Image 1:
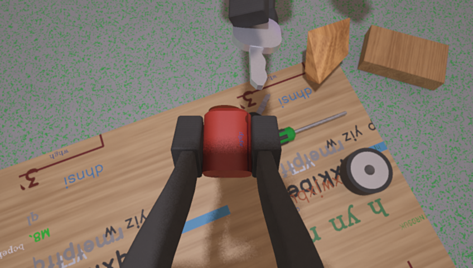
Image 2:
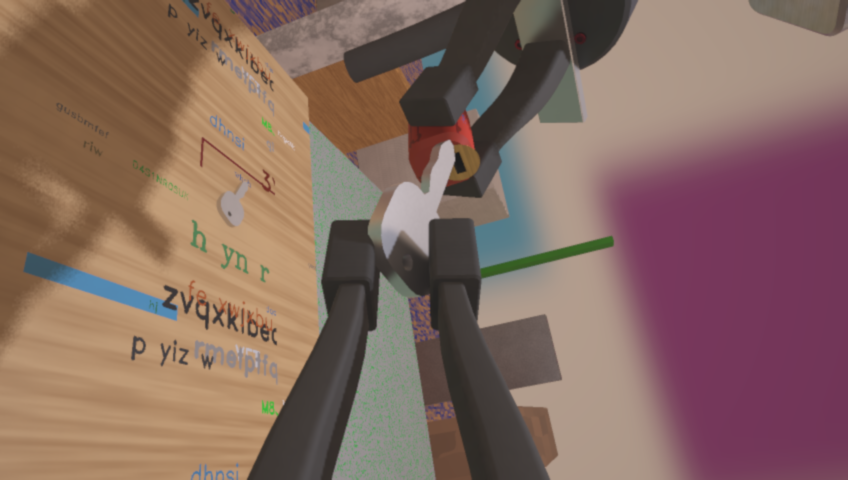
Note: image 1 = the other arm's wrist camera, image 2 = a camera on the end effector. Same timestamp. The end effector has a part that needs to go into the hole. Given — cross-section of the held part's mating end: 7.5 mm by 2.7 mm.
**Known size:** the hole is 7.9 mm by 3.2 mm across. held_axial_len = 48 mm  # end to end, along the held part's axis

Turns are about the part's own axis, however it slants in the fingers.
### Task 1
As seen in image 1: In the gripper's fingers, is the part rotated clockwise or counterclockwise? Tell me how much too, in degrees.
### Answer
clockwise, 30°
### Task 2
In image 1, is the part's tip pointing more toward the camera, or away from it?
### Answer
toward
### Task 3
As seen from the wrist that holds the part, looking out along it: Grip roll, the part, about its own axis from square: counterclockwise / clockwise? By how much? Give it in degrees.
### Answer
counterclockwise, 30°
